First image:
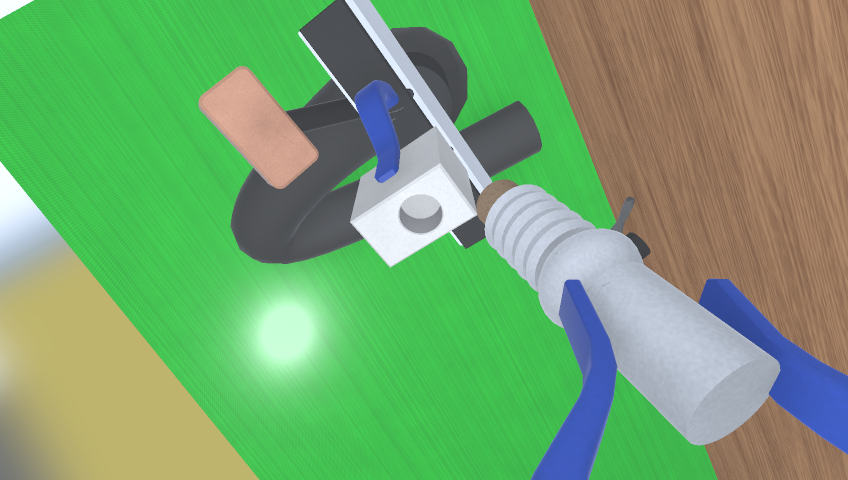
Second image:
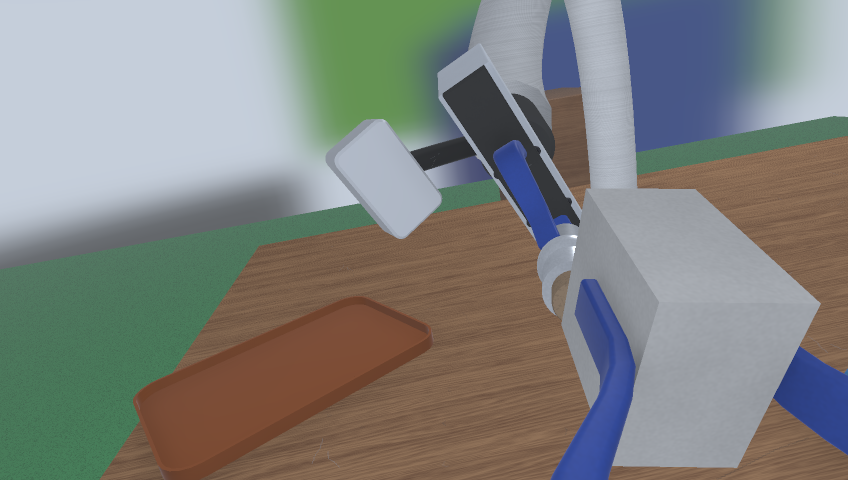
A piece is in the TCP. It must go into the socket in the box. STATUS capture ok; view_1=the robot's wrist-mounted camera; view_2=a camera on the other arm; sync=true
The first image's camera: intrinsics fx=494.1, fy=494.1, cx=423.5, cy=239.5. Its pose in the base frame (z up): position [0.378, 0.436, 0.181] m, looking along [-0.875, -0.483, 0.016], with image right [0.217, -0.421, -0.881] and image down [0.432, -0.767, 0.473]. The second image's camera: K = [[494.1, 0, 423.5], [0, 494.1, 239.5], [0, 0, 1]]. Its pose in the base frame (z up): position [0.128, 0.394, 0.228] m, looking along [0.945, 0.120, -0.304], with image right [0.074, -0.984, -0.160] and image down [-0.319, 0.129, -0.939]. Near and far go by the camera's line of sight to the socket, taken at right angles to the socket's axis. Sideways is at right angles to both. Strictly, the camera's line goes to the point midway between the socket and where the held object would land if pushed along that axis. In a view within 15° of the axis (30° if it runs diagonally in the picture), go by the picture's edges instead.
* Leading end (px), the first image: (497, 201)
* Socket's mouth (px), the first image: (420, 215)
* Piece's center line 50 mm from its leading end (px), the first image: (625, 310)
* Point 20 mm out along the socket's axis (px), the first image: (421, 246)
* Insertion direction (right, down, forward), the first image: [-0.02, -0.50, 0.86]
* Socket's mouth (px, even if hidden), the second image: (618, 271)
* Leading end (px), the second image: (576, 303)
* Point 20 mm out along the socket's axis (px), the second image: (593, 228)
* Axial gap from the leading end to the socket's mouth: 21 mm
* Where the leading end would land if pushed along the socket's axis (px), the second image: (597, 355)
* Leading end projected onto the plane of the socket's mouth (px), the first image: (488, 172)
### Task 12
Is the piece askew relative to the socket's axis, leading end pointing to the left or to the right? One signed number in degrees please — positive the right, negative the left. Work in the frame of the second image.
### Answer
-3
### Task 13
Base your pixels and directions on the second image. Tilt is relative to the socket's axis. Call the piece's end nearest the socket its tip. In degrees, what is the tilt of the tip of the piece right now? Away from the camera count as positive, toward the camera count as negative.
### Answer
-21°
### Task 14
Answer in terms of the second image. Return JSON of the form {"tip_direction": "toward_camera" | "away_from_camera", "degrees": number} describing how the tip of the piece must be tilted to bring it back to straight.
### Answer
{"tip_direction": "away_from_camera", "degrees": 21}
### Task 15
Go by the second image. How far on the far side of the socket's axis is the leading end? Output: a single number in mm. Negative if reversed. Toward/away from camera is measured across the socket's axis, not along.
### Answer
22
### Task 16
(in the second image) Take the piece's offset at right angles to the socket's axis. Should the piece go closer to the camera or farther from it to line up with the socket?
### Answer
Closer
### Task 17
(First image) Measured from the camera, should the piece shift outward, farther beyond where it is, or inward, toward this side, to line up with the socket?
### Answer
Outward
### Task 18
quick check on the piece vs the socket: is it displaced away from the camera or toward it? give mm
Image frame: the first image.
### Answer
toward the camera, 11 mm
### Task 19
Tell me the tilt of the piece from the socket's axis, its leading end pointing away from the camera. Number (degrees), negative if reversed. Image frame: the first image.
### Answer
-5
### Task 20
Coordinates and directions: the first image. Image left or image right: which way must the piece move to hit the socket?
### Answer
Image left
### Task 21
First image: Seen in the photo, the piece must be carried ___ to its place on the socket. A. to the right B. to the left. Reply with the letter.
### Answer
B
